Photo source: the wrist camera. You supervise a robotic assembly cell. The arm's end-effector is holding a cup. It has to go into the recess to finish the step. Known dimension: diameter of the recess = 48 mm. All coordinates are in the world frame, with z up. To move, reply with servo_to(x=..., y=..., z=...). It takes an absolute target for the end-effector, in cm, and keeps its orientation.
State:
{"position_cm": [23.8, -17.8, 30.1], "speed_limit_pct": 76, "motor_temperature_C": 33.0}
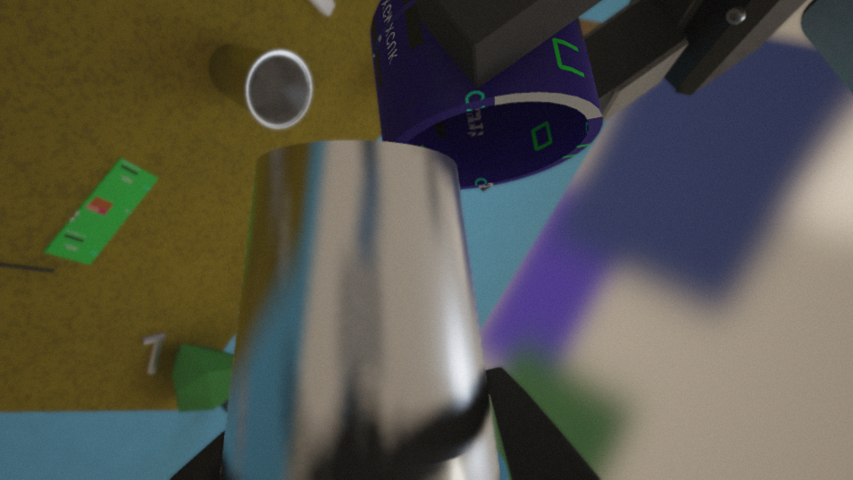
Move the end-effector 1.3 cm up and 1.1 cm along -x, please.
servo_to(x=22.7, y=-17.8, z=31.4)
